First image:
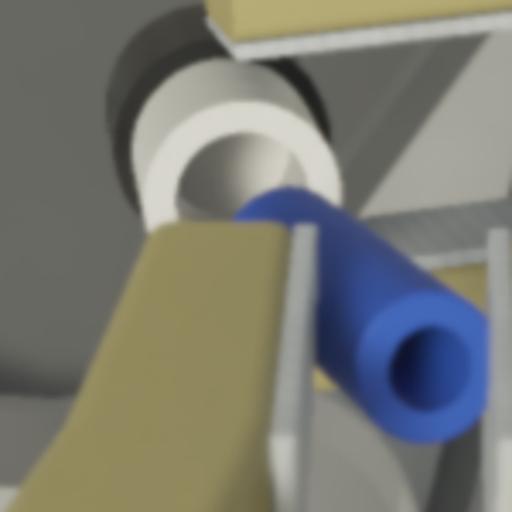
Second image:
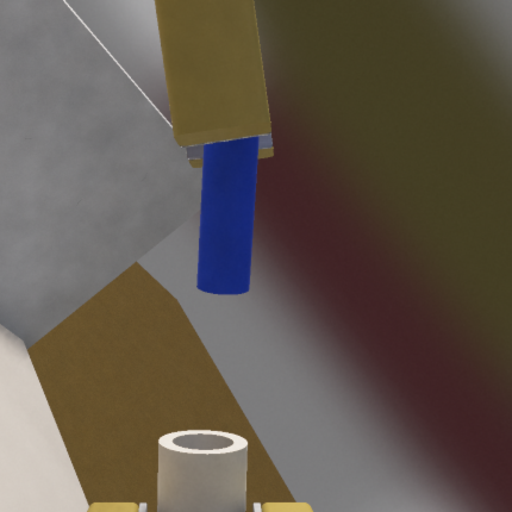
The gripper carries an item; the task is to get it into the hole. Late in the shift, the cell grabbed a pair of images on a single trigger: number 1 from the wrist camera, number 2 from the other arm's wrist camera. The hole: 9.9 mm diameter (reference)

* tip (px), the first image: (287, 249)
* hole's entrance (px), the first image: (242, 198)
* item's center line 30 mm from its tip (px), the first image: (422, 362)
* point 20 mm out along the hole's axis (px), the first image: (268, 269)
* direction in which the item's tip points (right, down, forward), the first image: [-0.31, -0.03, 0.95]
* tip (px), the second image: (223, 287)
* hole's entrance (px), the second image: (203, 441)
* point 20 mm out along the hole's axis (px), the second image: (206, 318)
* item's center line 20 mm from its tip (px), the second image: (230, 160)
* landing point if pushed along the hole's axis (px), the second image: (219, 443)
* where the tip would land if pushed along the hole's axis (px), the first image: (252, 163)
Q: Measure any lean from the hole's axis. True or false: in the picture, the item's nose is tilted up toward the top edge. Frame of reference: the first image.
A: False
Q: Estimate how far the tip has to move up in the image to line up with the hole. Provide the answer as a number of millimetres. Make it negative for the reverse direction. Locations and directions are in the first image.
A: -3
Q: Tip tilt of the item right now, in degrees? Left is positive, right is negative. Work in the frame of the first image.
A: +8.4°
